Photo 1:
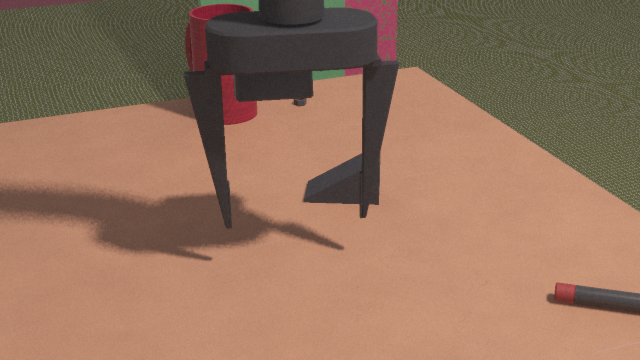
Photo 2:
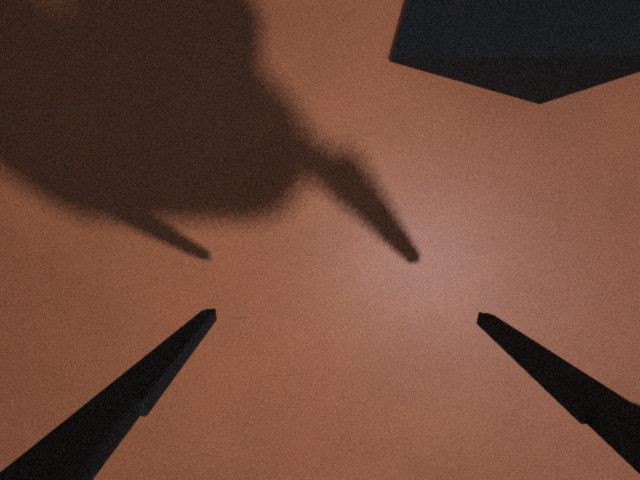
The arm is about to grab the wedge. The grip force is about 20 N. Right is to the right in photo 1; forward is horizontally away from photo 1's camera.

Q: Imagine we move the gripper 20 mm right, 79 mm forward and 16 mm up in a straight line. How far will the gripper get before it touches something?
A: All the way
